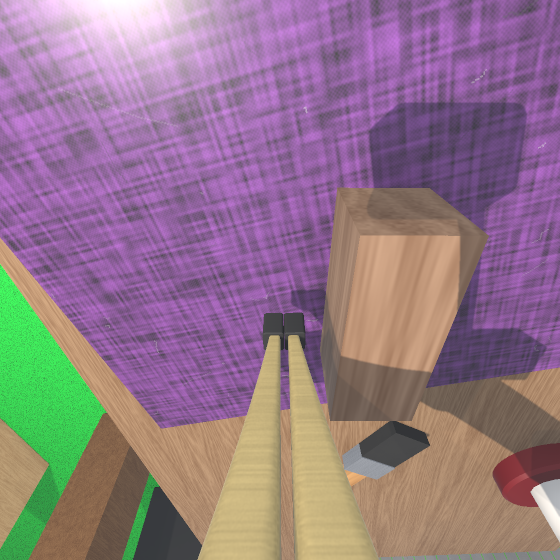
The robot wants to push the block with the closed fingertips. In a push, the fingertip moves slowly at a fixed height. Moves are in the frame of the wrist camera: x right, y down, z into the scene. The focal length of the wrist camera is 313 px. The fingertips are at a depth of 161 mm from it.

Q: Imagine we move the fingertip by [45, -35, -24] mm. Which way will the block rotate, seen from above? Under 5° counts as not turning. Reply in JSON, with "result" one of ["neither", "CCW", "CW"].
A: {"result": "CW"}

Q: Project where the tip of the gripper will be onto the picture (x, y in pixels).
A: [385, 248]

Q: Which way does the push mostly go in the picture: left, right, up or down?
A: right

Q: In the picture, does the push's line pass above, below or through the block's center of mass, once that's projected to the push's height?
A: Above it
